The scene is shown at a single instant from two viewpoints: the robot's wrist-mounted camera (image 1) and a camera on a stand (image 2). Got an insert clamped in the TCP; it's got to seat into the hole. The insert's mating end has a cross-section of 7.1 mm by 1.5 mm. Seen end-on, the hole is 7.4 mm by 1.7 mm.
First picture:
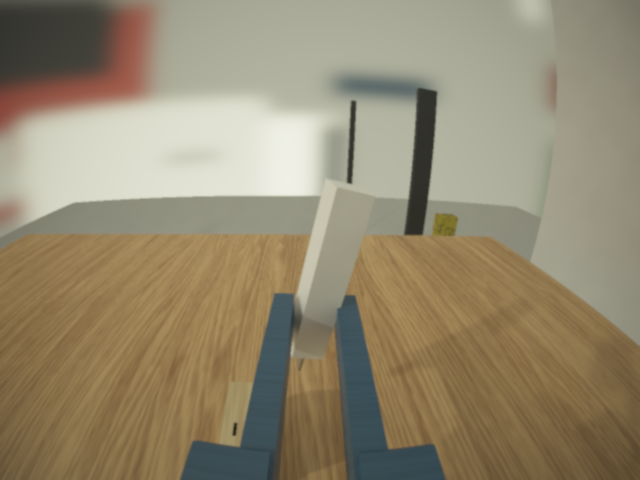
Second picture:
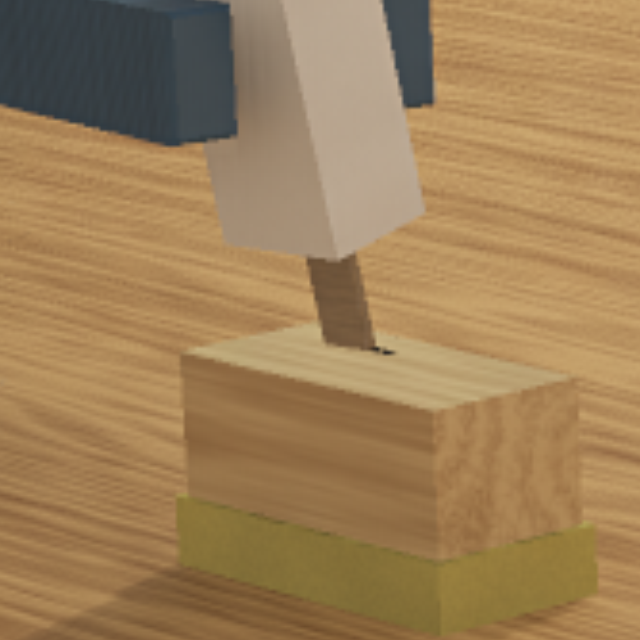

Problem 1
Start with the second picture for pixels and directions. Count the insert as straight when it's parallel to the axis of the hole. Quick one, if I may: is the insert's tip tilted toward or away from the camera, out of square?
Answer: Away
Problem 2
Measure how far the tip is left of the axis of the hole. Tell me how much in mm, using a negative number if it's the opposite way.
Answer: 3
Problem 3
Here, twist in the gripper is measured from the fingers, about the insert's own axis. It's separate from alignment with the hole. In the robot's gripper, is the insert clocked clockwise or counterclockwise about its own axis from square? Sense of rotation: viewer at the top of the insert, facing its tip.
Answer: counterclockwise
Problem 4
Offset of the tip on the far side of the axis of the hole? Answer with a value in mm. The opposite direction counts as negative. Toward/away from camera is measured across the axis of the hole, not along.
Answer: -43
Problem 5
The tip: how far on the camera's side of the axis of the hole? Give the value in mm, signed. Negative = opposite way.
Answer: 43
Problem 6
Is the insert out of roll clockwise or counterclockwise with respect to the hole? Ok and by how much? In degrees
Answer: counterclockwise, 6 degrees
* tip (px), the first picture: (298, 365)
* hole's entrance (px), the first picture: (234, 429)
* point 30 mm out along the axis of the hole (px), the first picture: (222, 387)
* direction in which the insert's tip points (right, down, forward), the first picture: [-0.24, 0.92, 0.32]
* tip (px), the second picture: (350, 345)
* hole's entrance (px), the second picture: (373, 349)
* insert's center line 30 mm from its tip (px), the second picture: (295, 89)
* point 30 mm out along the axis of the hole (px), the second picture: (361, 97)
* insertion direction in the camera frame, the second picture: [0.01, 0.95, 0.32]
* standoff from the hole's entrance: 10 mm
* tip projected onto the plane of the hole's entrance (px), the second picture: (354, 435)
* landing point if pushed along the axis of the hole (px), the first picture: (298, 379)
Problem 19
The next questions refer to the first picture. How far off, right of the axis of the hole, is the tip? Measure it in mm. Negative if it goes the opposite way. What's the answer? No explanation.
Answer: 33
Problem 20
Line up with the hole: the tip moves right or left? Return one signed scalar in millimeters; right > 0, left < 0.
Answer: -33
